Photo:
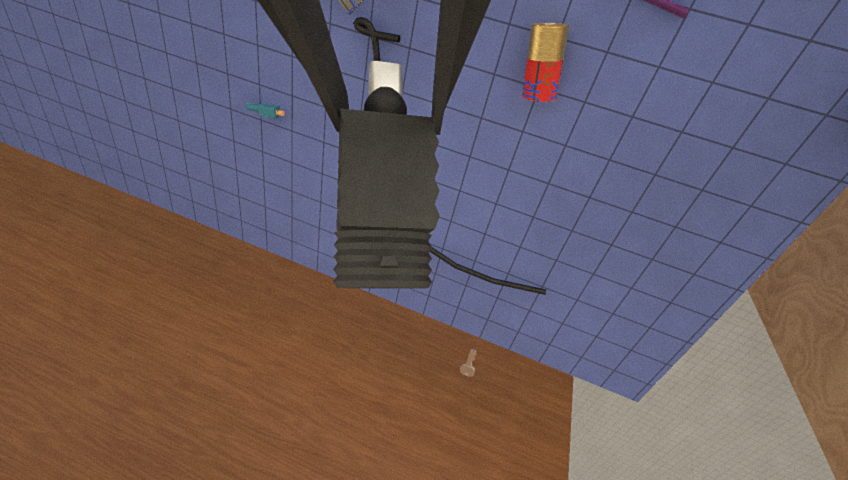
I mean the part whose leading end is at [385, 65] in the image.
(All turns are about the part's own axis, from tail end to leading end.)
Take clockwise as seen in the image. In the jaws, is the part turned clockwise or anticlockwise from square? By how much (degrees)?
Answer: clockwise, 11°
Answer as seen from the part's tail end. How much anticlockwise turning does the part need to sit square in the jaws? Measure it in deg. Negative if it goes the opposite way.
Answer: 11
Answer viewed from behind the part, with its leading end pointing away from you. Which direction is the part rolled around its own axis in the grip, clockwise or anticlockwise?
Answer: clockwise
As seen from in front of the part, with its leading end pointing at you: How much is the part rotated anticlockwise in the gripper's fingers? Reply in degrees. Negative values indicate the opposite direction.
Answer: 11
